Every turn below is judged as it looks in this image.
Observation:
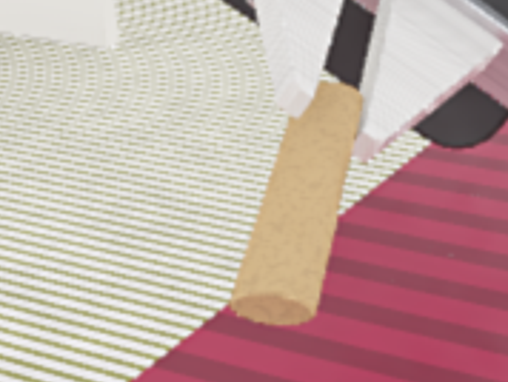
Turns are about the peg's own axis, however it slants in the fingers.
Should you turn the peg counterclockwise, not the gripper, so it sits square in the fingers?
no
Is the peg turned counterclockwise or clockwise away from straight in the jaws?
counterclockwise
